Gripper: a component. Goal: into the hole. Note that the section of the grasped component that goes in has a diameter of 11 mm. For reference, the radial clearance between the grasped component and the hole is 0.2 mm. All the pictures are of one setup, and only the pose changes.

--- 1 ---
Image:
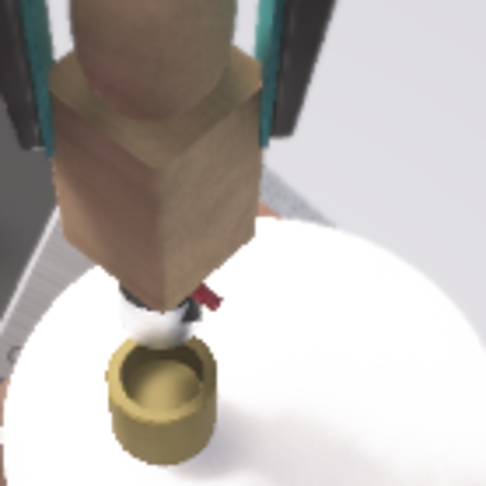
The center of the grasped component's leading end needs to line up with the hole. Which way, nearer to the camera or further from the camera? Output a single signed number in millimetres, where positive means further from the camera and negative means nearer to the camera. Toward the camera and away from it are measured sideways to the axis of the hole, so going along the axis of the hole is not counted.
-4
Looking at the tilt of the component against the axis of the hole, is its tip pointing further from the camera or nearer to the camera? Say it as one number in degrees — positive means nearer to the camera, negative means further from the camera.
1
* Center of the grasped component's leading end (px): (161, 315)

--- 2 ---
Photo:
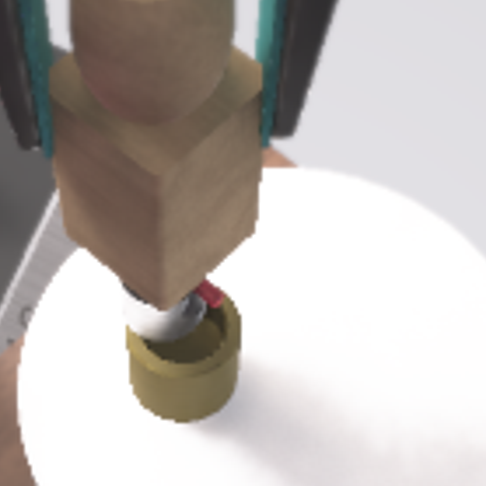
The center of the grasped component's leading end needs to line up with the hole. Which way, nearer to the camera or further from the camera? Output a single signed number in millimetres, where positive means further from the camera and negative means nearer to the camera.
-1
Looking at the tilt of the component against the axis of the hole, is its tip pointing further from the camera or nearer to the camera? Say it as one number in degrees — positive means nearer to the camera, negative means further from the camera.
0
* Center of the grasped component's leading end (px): (163, 306)

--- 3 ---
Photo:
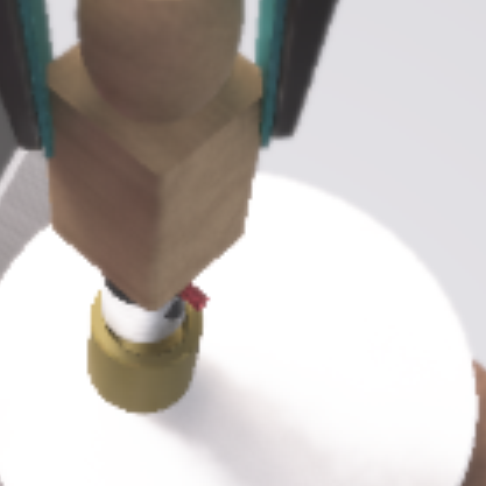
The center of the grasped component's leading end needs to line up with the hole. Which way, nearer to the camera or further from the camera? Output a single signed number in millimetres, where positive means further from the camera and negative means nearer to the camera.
1
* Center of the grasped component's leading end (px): (143, 308)

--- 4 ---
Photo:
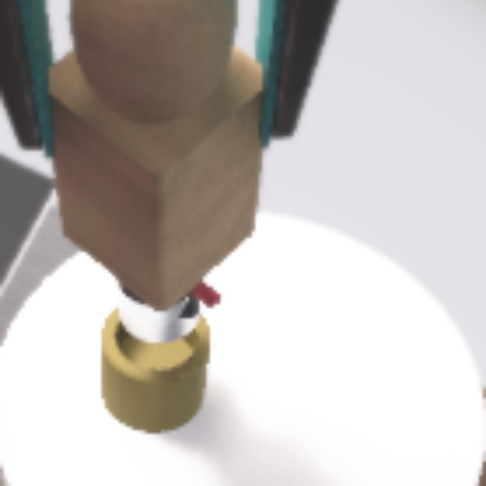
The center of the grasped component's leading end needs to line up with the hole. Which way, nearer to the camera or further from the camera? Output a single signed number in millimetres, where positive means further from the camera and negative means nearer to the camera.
2
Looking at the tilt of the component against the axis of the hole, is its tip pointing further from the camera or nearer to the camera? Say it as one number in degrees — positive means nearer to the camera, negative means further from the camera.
-6
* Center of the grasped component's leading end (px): (159, 309)

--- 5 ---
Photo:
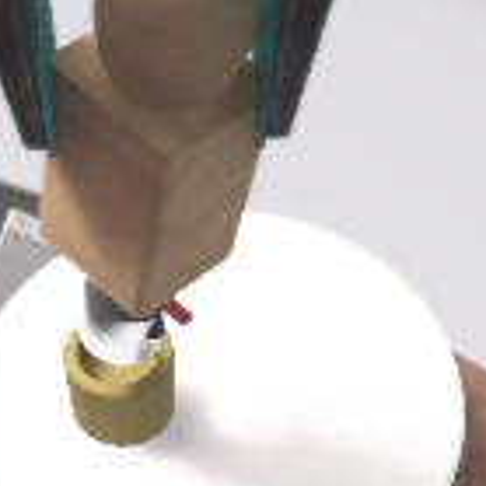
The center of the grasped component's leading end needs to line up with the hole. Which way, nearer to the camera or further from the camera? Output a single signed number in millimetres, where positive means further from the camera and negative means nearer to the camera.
4
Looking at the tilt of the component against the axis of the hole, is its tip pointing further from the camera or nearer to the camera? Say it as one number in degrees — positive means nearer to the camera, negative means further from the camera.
1
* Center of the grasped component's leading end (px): (120, 332)

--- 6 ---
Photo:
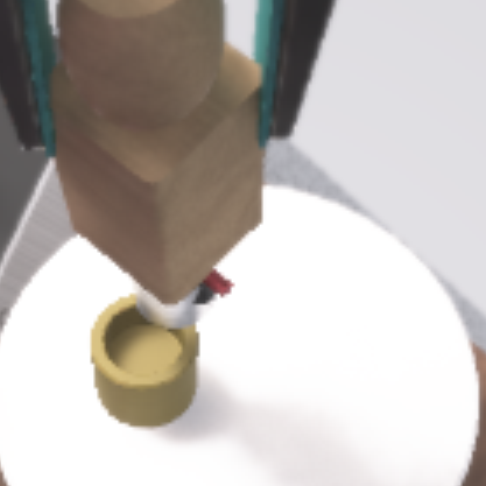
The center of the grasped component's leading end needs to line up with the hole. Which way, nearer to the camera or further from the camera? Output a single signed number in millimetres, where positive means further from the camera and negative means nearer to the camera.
0
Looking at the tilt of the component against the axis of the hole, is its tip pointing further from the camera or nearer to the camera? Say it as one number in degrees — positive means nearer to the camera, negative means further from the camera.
-3
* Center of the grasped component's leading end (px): (176, 293)
